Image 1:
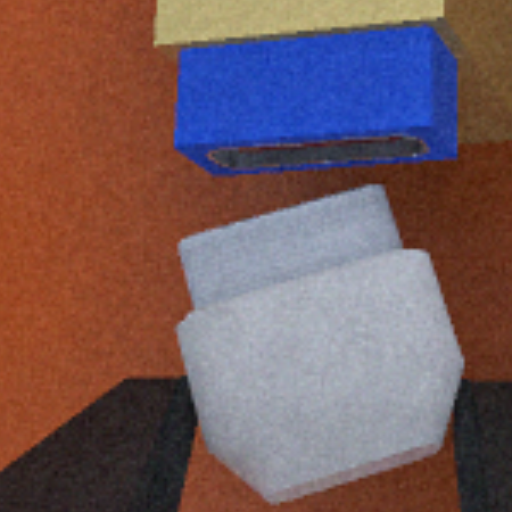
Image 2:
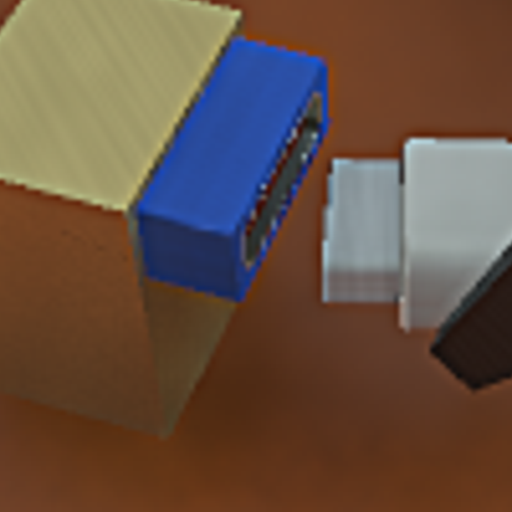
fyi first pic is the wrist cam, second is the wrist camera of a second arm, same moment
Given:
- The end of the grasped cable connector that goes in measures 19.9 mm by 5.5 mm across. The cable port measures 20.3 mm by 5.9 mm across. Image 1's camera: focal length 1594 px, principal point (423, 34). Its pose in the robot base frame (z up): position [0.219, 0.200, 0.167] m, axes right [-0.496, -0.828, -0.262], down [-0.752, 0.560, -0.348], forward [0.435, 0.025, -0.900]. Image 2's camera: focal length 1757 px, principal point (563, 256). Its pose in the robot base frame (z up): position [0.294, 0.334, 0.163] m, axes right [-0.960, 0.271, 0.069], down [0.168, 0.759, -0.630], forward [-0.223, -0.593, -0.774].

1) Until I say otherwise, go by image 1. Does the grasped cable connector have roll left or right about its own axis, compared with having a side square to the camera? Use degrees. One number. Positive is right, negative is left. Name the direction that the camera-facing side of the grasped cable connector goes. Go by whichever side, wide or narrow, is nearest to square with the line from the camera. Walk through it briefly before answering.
Across its leading end, its midline runs from (178, 247) to (383, 189)
Square to the camera, that would run from (178, 249) to (383, 187)
So it's rolled about 2° right
So: 2

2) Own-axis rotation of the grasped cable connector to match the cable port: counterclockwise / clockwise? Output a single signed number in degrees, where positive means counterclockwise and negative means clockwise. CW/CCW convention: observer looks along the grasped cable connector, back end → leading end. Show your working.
Across its leading end, its midline runs from (178, 247) to (383, 189)
Matched to the cable port, that would run from (186, 256) to (378, 179)
So it's rolled about 18° clockwise
So: 18

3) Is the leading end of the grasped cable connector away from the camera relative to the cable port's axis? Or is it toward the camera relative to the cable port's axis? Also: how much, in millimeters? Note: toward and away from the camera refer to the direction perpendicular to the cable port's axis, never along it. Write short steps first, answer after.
Image 1: leading end at (281, 218), cable port at (317, 152)
Image 2: leading end at (326, 228), cable port at (283, 178)
Let g be the gap along the axis, d the offset away from image 1's camera, and s the offset to the right in image 1
s ≈ -3.1 mm
In image 1 it looks 6.3 mm out along the axis: 0.96 g + 0.29 d = 6.3
In image 2 it looks 3.7 mm across the axis (down is positive): 0.86 d - 0.52 s = 3.7
Solving: g = 5.8 mm, d = 2.4 mm
So: Away, 2.4 mm

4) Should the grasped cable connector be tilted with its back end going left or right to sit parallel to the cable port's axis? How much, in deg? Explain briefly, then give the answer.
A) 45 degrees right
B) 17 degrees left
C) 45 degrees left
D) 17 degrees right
Leading end at (281, 218)
20 mm back along its center line: (341, 423)
If it were straight, that would be at (273, 436)
The difference has a component of 66.9 px right
At about 11.23 px/mm, that's 66.9 / 11.23 = 6.0 mm
Its back end leans asin(6.0 / 20) = 17° that way, so its leading end points left
So: B

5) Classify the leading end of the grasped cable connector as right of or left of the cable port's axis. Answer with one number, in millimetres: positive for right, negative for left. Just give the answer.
-3.1

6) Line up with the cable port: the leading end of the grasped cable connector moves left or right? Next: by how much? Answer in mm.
Right, 3.1 mm
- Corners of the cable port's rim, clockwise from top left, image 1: (204, 151), (412, 135), (429, 153), (227, 168)
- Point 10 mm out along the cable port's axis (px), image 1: (314, 256)
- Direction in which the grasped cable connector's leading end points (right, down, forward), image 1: [-0.30, -0.87, 0.39]
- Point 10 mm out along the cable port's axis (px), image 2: (379, 202)
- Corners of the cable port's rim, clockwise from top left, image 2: (318, 88), (320, 127), (247, 272), (242, 233)
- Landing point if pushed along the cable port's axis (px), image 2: (270, 214)
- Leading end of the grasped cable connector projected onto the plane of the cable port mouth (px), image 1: (283, 158)

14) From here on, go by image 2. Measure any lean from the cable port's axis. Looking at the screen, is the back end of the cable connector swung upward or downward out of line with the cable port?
upward

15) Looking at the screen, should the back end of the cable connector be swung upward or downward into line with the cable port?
downward

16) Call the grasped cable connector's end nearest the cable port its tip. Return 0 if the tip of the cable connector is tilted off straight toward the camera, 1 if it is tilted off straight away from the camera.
0

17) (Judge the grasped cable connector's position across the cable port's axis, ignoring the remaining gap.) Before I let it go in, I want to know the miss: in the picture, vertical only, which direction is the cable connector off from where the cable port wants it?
Down

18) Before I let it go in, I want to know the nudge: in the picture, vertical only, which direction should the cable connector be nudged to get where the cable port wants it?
Up
